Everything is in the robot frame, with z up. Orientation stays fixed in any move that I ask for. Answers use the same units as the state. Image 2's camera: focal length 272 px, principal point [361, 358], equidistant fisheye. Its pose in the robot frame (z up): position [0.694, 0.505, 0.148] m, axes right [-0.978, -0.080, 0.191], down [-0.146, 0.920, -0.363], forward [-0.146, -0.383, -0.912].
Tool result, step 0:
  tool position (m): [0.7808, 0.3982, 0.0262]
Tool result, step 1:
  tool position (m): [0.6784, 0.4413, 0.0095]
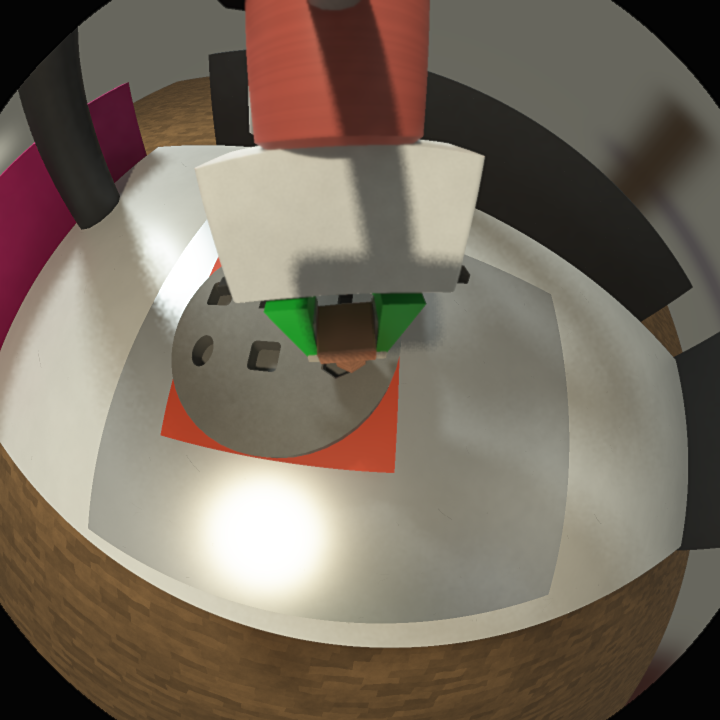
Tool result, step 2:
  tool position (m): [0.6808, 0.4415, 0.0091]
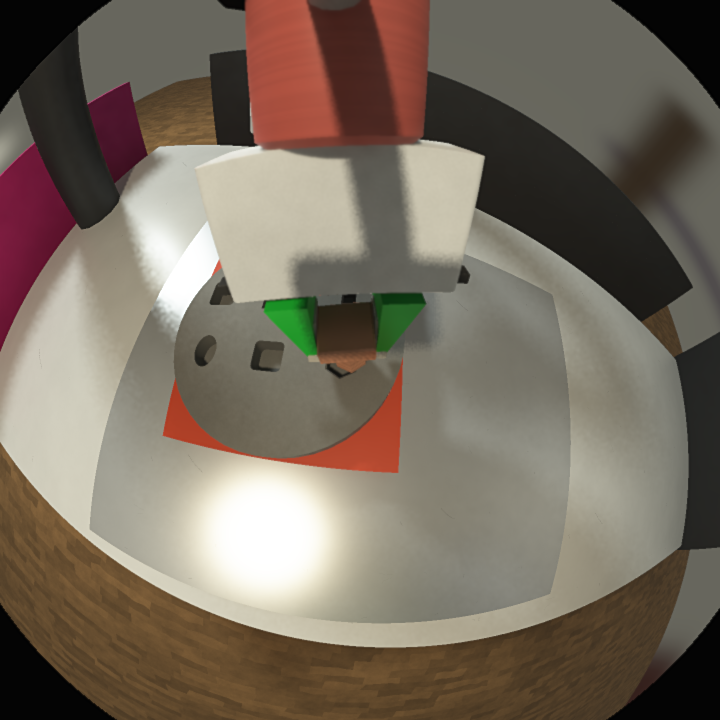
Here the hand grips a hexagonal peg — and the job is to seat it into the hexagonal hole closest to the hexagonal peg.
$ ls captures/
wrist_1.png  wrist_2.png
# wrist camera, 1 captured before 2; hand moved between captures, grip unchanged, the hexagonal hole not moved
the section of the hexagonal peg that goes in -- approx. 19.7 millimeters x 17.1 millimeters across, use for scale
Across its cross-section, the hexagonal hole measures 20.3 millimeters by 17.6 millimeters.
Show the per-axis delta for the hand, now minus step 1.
[0.0024, 0.0002, -0.0004]
